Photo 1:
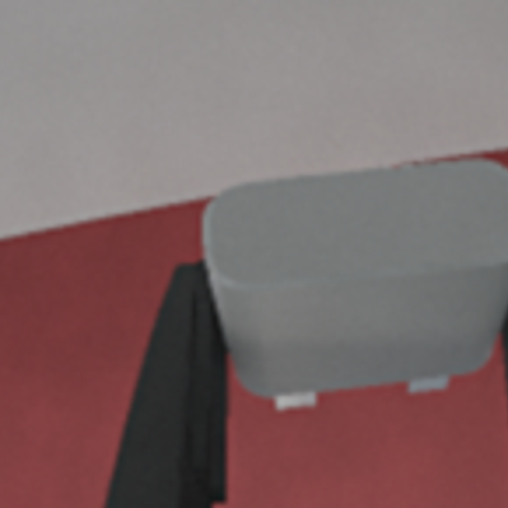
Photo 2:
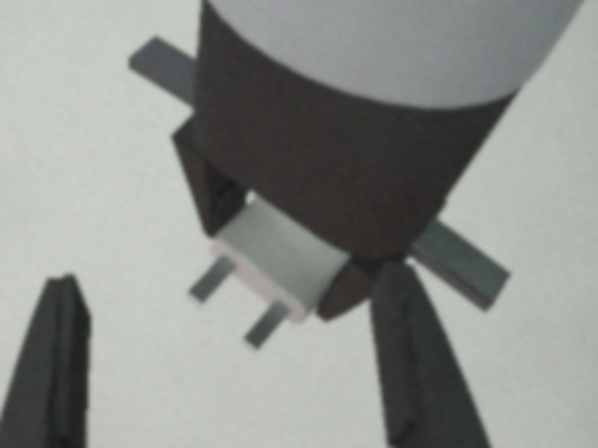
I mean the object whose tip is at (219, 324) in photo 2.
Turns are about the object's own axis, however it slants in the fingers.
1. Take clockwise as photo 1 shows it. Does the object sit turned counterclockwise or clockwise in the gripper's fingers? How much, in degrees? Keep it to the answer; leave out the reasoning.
Counterclockwise, 5.6 degrees

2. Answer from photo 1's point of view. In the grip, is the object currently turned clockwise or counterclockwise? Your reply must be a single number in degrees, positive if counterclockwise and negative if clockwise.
5.6

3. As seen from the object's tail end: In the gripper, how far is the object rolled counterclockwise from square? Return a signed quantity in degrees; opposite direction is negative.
5.6

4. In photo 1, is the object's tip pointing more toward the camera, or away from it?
Away

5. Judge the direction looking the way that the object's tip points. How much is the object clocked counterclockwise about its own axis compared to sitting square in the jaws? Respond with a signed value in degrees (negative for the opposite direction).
5.6
